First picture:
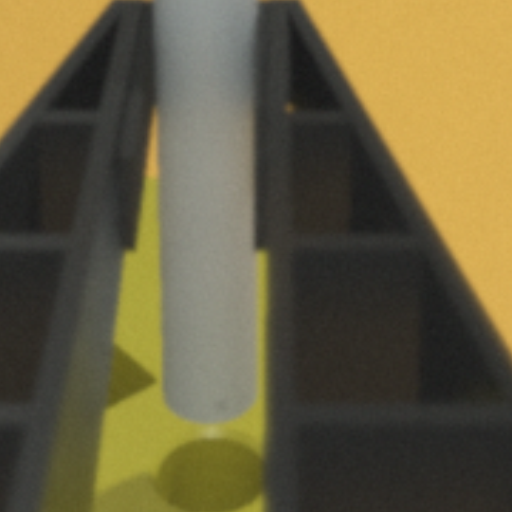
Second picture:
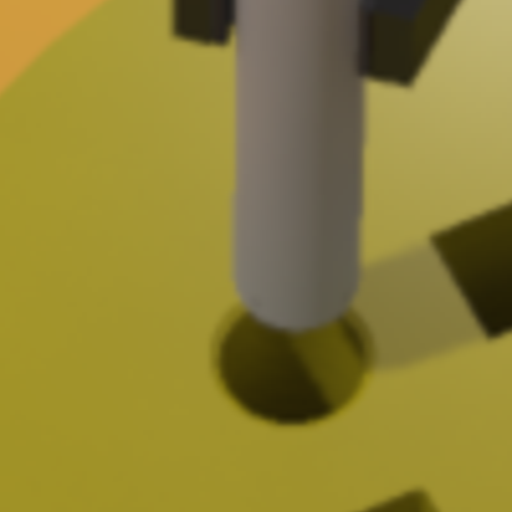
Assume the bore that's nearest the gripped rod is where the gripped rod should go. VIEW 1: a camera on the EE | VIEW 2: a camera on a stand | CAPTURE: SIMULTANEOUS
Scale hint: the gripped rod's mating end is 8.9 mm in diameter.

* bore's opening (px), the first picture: x=211, y=469
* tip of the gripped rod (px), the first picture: x=210, y=391
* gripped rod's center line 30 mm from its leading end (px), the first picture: x=206, y=112
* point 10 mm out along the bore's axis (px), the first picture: x=210, y=385
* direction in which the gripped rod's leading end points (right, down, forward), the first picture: [0.00, 0.93, 0.36]
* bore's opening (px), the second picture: x=292, y=356
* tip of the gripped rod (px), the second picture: x=296, y=275
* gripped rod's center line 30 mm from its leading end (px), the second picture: x=301, y=39
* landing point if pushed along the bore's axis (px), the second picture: x=295, y=347
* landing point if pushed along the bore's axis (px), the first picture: x=211, y=475
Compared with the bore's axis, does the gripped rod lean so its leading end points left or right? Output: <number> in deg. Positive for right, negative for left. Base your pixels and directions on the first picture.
-0.2
